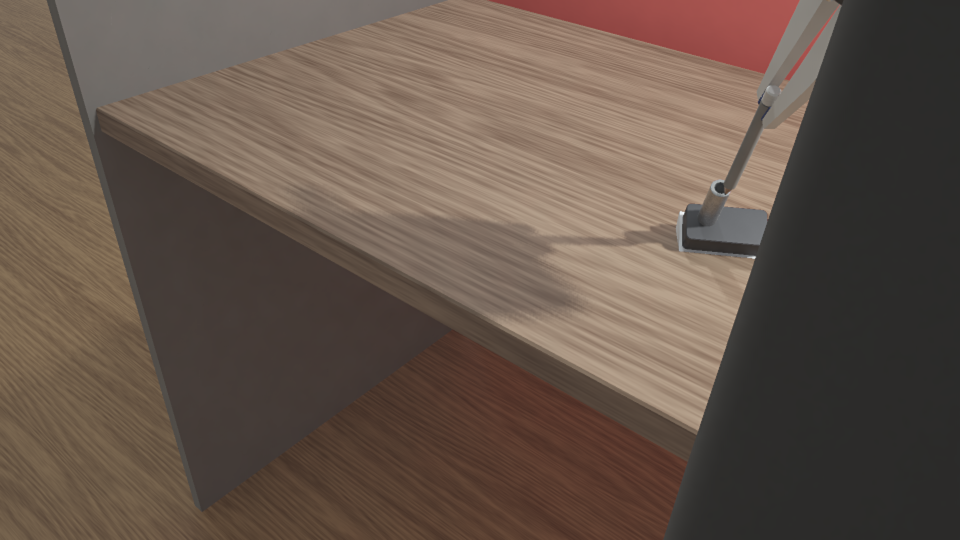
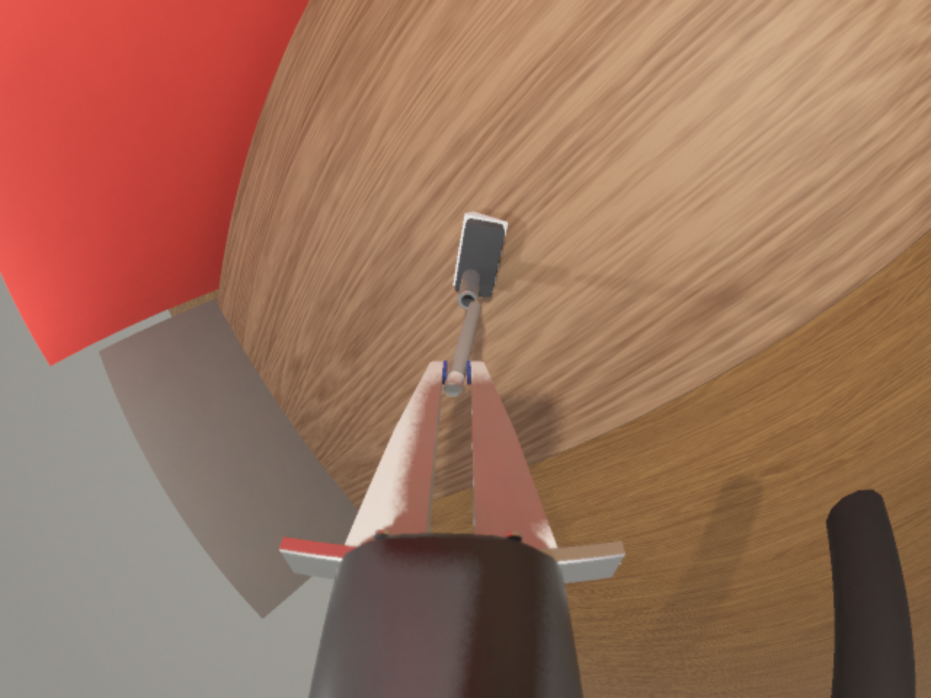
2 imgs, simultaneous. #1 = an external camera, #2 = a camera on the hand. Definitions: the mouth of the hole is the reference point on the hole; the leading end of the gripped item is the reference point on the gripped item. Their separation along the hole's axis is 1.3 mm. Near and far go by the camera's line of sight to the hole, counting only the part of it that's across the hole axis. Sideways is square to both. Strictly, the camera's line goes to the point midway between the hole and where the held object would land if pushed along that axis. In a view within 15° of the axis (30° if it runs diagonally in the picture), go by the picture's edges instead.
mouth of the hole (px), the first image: (721, 187)
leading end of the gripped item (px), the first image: (725, 194)
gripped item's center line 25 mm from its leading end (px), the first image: (734, 175)
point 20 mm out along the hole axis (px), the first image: (727, 174)
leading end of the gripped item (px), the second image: (477, 300)
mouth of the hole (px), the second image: (467, 300)
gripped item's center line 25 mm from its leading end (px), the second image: (473, 313)
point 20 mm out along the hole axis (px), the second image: (466, 312)
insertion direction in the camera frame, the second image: [0.06, -0.55, 0.84]
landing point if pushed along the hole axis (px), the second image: (477, 299)
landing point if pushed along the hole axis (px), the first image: (724, 195)
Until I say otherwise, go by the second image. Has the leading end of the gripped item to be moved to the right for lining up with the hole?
no
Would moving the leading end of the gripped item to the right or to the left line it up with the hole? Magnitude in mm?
7.1 mm left
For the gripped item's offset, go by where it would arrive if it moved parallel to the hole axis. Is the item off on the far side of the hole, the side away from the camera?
No
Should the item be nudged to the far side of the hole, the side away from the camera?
Yes
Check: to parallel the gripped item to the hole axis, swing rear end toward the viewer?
no
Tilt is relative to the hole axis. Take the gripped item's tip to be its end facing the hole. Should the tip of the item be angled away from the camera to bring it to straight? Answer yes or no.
no
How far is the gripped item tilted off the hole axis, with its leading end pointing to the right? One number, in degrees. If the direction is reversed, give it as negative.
4
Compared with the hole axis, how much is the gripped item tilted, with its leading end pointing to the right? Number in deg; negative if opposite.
4
